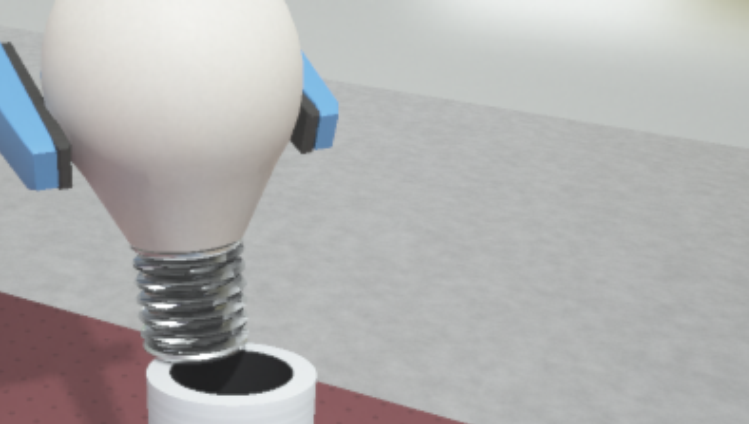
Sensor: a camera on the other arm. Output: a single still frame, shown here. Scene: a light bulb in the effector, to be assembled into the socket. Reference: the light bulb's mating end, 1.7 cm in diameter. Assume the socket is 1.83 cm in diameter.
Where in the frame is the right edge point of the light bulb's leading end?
(245, 341)
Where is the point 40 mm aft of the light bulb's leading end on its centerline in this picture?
(171, 62)
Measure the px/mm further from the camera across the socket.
2.5
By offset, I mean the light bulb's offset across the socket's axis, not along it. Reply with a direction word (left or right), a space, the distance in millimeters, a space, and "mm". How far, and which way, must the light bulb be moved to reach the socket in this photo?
right 5.4 mm
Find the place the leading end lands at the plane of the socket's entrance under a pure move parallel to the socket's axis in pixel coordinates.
(196, 349)
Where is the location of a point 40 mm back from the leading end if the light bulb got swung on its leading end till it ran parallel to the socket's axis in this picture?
(193, 60)
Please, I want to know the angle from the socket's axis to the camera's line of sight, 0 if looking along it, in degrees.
68.4°
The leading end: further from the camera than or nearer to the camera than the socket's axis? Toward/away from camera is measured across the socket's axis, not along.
Further
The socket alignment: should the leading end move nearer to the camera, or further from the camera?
Nearer
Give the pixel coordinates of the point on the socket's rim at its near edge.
(232, 395)
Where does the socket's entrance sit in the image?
(231, 371)
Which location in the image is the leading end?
(196, 344)
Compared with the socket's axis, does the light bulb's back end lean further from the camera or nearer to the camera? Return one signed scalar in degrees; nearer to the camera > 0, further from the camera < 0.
+2.1
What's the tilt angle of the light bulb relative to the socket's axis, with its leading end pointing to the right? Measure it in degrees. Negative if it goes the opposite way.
+4.0
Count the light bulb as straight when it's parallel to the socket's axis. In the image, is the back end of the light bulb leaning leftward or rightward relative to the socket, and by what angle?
Leftward, 4.0°
